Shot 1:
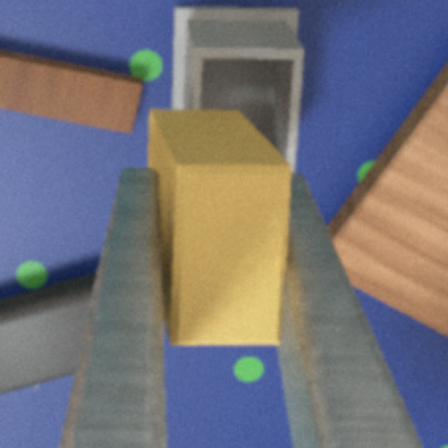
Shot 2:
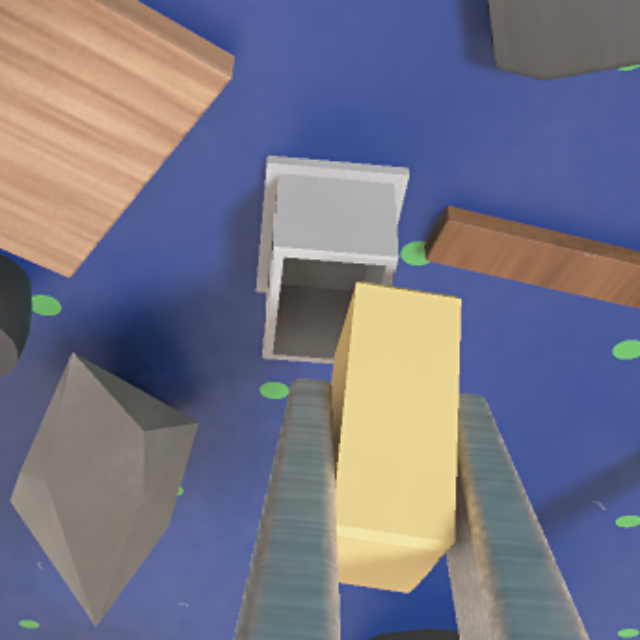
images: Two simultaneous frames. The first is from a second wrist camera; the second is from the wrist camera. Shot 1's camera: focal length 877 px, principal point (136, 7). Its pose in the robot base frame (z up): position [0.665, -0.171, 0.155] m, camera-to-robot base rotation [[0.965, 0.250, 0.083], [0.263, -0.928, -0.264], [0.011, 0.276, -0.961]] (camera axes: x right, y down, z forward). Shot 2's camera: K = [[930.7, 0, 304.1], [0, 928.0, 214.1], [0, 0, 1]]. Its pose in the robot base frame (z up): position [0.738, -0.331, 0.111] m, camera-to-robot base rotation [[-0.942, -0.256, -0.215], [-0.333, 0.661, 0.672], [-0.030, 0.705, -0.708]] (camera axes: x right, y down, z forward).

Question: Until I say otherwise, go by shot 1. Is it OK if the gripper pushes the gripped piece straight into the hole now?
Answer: Not yet. Tilt the gripped piece's back end 6.7° left and 9.2° away from the camera, pivoting on its leading end. Shift the gripped piece 11 mm right and 4 mm toward the camera. Then slide it straight in.
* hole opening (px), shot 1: (244, 125)
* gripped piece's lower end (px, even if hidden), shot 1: (190, 178)
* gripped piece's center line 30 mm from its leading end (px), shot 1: (224, 244)
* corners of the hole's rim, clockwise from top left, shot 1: (202, 57), (294, 59), (284, 190), (196, 189)
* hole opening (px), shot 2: (326, 312)
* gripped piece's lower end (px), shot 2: (393, 324)
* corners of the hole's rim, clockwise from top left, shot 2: (283, 257), (386, 265), (363, 361), (272, 354)
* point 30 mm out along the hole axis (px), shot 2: (323, 487)
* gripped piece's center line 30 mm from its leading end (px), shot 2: (378, 529)
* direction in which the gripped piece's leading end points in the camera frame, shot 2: [0.12, -0.81, 0.57]
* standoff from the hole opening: 7 mm
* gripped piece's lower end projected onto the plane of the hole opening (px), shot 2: (392, 290)
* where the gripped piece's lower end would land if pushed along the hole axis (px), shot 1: (187, 160)
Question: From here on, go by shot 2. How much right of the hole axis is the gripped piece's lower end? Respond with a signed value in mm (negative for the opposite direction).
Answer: 10
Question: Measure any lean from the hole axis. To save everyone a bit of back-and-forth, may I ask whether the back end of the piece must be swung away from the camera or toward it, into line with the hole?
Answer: Toward
